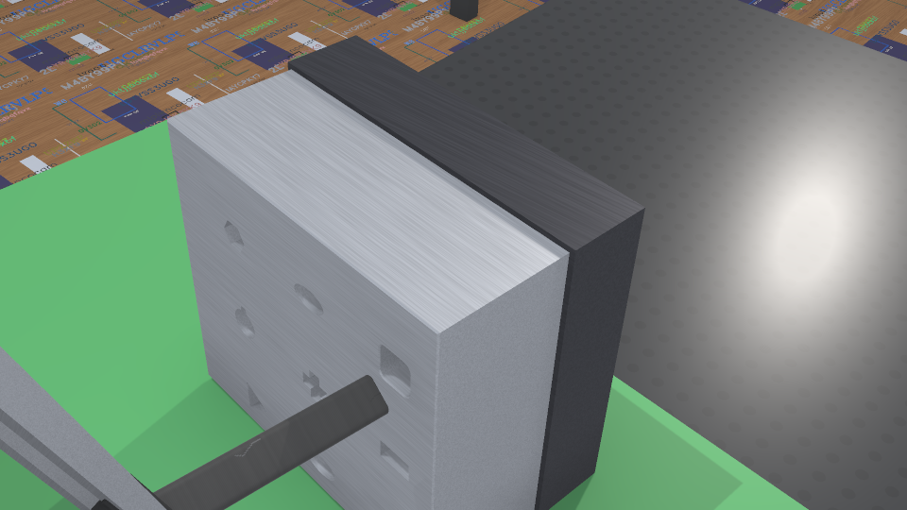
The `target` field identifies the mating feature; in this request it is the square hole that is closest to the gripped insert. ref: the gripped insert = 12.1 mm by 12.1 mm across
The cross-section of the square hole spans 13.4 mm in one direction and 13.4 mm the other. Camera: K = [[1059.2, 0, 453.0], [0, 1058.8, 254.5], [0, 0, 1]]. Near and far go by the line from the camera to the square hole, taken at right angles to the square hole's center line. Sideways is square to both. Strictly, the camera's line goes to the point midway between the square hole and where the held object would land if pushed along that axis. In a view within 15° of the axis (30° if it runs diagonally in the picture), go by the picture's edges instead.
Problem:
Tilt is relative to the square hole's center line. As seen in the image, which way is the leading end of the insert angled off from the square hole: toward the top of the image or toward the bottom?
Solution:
bottom

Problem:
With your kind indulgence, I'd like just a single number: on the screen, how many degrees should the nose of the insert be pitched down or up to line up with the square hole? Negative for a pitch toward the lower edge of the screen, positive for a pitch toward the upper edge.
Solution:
+2.4°

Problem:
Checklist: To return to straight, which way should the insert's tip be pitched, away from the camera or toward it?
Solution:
The tip should be pitched 2.9° toward the camera.

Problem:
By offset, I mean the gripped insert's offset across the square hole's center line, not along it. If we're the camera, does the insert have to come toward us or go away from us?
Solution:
away from us

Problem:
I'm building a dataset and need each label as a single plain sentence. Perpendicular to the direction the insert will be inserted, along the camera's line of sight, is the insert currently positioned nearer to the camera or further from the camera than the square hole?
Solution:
It is positioned nearer to the camera.
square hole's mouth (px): [394, 371]
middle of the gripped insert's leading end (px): [371, 397]
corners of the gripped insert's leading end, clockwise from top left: [352, 383], [370, 372], [391, 411], [373, 420]
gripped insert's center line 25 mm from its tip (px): [298, 438]
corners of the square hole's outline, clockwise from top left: [378, 342], [409, 368], [409, 400], [379, 375]
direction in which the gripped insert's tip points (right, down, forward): [0.73, -0.36, 0.58]
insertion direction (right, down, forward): [0.73, -0.42, 0.54]
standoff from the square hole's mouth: 11 mm
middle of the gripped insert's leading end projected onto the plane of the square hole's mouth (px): [401, 378]
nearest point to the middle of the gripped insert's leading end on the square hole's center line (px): [364, 390]
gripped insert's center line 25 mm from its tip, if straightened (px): [298, 443]
